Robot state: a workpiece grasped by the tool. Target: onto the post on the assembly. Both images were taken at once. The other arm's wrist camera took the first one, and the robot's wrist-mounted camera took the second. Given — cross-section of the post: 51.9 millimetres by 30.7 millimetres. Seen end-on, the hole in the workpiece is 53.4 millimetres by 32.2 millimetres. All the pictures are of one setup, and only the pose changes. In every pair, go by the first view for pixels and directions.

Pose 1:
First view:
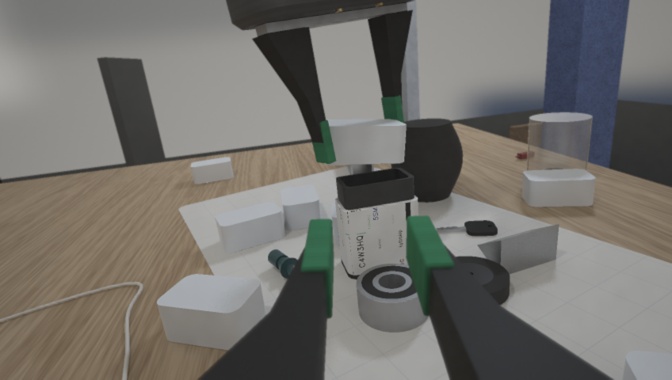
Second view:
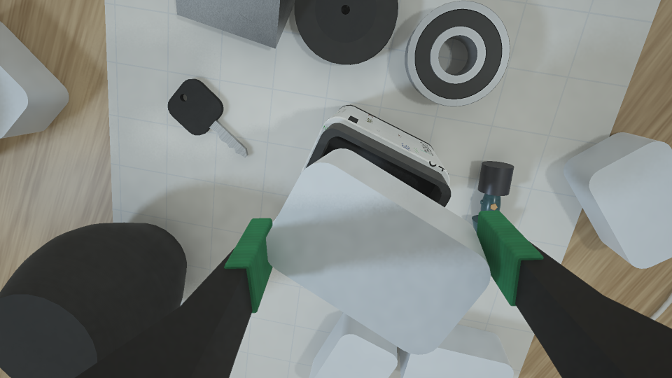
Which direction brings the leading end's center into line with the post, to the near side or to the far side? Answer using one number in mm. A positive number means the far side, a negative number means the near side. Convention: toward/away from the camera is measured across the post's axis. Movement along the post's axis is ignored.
-3.9

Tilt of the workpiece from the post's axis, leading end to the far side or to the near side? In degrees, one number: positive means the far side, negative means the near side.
-2

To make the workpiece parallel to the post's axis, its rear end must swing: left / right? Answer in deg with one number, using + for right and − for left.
-6

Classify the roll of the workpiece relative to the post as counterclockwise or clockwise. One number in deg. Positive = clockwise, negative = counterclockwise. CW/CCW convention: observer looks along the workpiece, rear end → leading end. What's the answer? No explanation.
3

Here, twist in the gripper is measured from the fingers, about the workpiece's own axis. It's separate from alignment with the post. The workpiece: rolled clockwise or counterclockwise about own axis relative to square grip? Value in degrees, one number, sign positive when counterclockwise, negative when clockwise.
-32
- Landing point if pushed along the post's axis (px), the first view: (362, 176)
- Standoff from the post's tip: 13.6 mm

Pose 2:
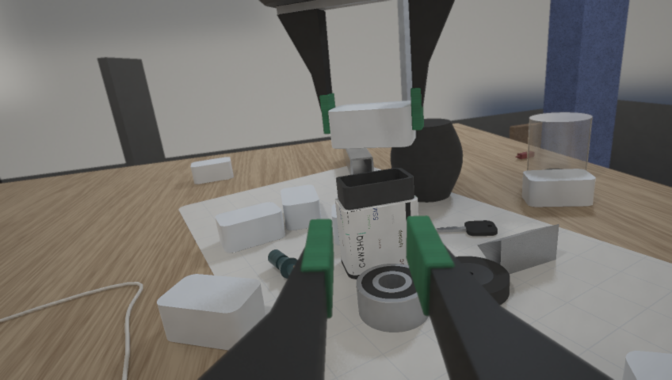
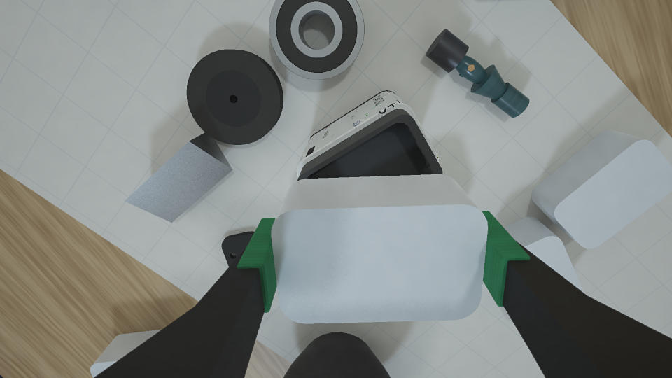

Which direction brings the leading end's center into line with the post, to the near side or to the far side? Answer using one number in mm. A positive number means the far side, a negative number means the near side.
-9.1

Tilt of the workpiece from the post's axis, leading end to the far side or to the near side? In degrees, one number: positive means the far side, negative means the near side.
0

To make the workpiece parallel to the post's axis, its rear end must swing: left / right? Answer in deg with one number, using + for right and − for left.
0

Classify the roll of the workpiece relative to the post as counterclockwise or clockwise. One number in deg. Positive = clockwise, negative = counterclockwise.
30

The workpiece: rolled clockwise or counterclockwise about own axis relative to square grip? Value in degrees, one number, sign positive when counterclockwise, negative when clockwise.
0
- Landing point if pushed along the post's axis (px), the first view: (376, 173)
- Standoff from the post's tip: 23.7 mm

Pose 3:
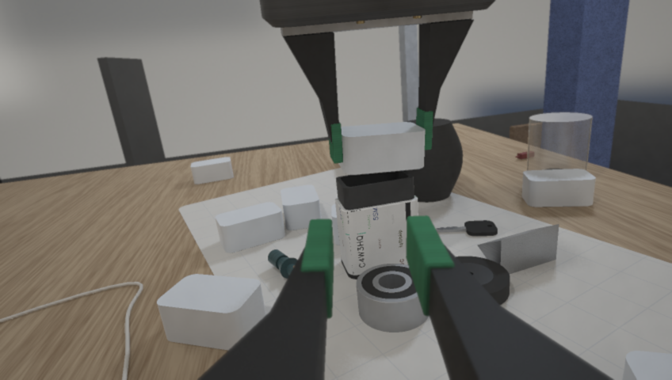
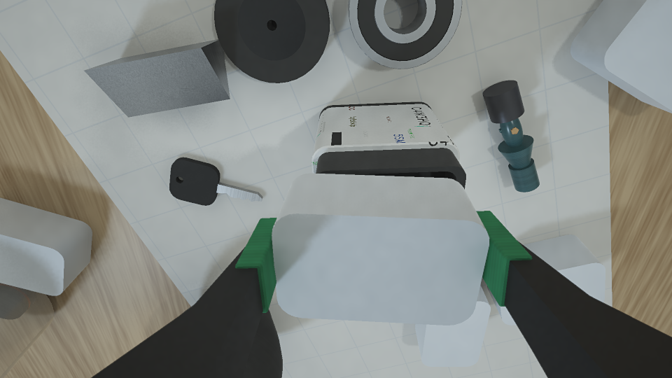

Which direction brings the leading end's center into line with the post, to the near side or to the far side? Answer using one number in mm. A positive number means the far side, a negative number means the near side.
-2.8

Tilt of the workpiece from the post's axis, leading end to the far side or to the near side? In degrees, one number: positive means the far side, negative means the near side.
2

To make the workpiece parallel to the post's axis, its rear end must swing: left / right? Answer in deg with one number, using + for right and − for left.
-3

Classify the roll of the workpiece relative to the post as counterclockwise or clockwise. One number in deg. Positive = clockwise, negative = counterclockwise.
3

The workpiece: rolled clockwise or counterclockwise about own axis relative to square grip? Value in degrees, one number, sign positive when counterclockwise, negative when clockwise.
-3
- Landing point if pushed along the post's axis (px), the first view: (380, 175)
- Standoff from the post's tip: 8.3 mm

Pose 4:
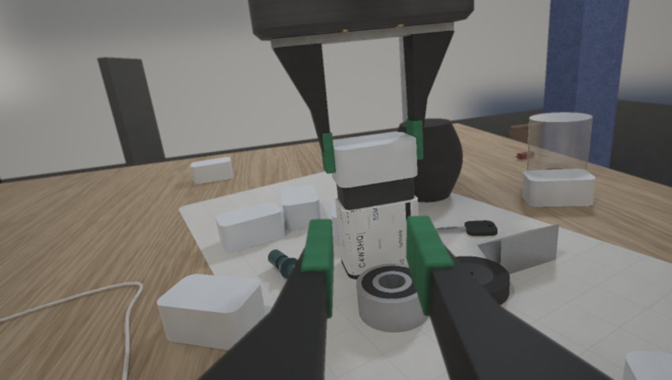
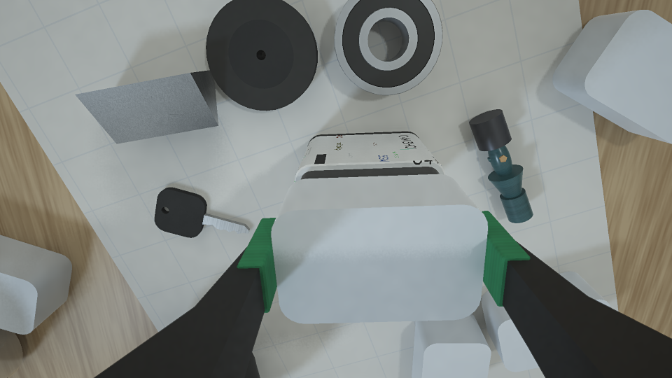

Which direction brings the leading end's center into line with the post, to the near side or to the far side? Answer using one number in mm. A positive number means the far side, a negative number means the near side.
0.0

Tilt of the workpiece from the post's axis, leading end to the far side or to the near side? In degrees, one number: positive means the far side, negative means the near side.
0

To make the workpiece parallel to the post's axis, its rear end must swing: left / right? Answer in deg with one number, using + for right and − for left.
0

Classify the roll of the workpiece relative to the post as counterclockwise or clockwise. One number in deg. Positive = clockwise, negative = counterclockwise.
0

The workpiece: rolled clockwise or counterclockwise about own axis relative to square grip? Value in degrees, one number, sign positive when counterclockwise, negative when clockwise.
0
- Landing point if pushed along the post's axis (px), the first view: (373, 177)
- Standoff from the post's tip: 1.0 mm

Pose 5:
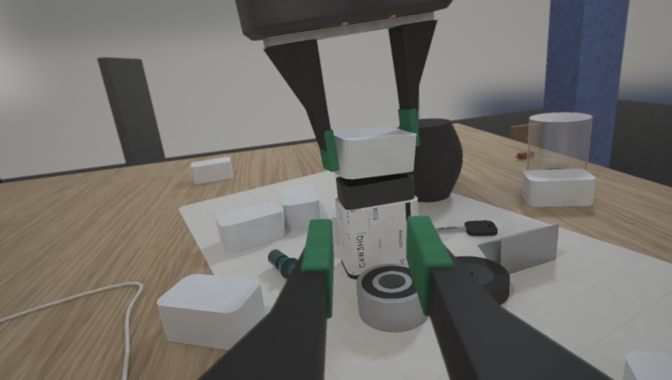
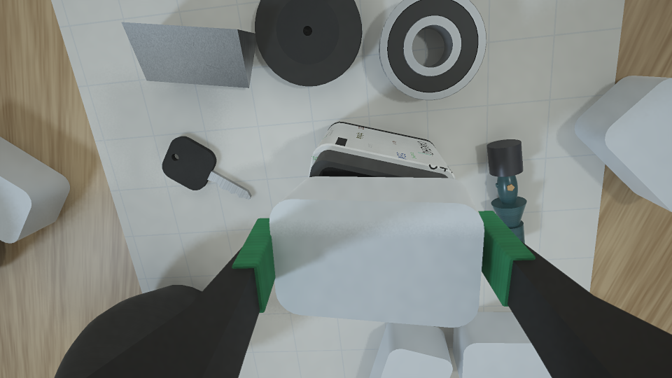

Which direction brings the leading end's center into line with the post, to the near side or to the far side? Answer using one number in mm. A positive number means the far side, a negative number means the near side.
-1.9

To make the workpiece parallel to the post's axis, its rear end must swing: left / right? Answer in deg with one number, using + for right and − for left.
-7

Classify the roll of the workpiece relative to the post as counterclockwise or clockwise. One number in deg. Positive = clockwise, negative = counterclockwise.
-14

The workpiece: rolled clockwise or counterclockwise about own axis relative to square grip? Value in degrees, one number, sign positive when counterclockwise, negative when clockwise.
0
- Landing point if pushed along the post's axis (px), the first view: (370, 176)
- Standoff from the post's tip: 5.9 mm

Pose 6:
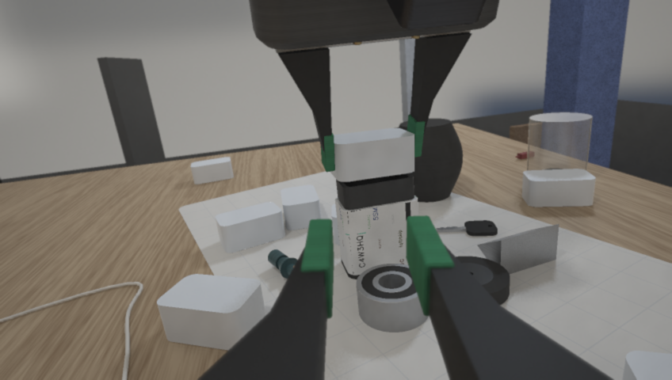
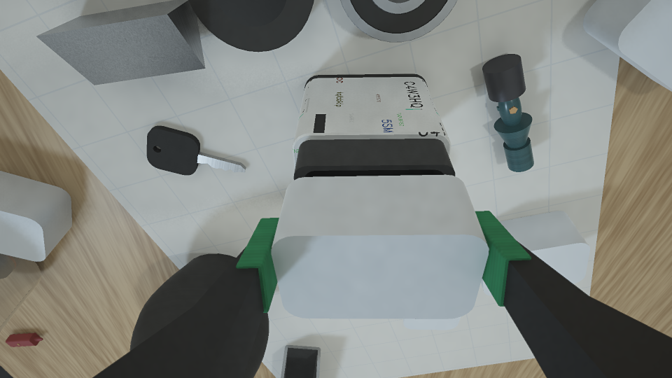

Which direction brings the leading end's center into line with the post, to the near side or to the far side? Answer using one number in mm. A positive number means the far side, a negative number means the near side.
-3.6

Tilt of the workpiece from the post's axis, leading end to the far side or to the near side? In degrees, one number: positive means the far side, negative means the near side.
0

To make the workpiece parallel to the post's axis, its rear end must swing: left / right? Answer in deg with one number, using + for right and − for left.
-2

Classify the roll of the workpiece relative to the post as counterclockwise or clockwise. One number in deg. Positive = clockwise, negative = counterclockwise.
-2

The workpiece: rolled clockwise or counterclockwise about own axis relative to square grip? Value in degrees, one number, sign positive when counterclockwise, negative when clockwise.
0
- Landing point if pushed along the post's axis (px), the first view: (371, 175)
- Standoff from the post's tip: 3.9 mm
